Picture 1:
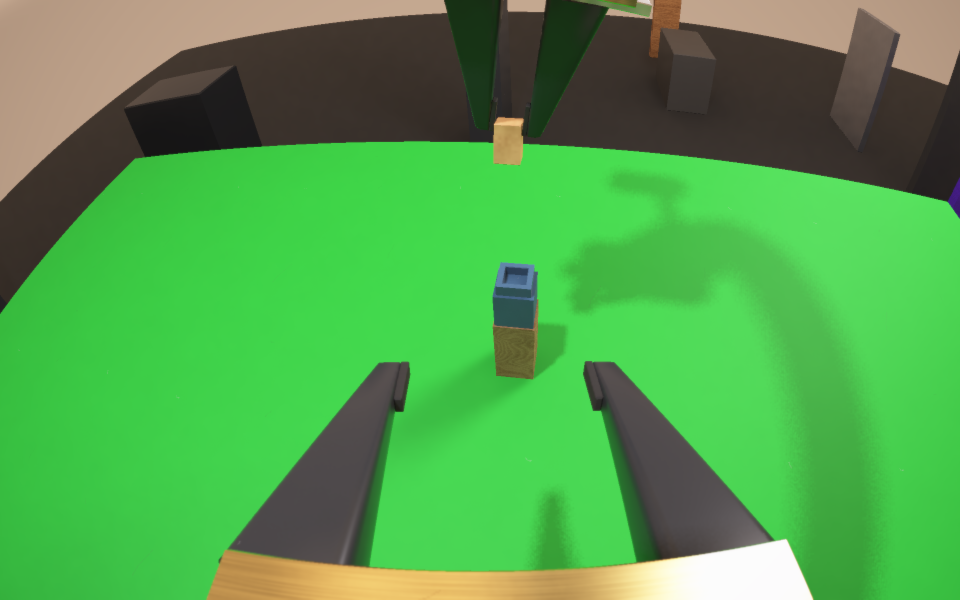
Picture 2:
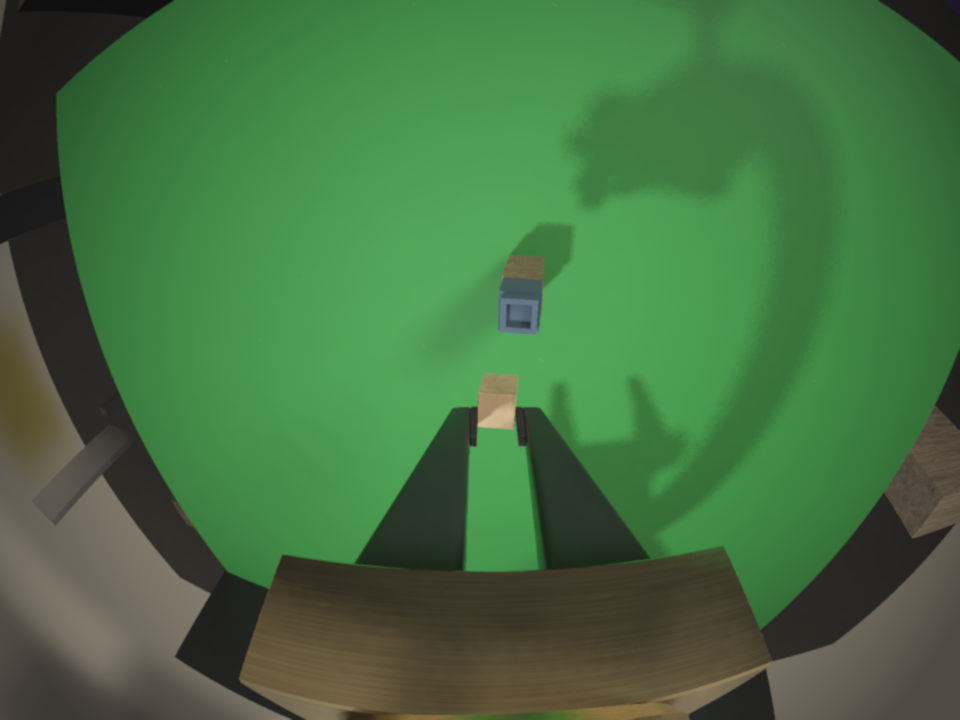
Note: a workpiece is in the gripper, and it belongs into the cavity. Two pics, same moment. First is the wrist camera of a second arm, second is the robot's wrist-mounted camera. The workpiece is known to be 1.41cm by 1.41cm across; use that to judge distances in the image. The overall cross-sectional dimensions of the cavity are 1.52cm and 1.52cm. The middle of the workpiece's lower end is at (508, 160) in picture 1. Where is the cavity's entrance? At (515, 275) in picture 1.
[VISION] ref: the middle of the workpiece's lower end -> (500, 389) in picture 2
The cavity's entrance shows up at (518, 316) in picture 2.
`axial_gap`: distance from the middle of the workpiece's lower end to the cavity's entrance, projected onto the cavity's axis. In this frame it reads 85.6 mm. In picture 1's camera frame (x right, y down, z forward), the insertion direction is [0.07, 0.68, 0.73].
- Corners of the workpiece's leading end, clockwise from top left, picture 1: (497, 155), (522, 156), (519, 165), (493, 163)
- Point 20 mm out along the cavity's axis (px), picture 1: (514, 252)
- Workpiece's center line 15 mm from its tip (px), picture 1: (508, 134)
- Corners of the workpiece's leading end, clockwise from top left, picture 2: (484, 372), (518, 375), (516, 405), (483, 403)
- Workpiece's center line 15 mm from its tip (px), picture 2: (497, 404)
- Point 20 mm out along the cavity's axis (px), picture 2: (516, 330)
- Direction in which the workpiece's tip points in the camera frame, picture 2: [0.12, -0.30, 0.95]
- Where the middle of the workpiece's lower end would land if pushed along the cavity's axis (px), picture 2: (515, 313)
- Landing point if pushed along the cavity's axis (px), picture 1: (512, 272)

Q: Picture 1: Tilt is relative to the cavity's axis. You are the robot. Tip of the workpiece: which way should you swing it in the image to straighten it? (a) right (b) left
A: a

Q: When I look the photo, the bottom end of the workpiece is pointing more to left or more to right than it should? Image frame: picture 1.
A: left

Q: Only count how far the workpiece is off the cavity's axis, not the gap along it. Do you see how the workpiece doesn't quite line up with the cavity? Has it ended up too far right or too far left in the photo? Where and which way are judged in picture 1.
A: It's ended up too far left.

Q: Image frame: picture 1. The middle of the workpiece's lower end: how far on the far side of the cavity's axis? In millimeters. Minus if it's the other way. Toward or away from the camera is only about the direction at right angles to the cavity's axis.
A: 2.5

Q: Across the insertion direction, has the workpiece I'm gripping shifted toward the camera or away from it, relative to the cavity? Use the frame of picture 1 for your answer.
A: It has shifted away from the camera.

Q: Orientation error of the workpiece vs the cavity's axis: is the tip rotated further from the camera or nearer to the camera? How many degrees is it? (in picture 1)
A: Nearer, 10.8 deg

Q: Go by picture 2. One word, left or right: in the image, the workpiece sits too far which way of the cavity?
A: left

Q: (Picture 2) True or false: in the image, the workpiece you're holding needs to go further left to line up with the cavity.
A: False
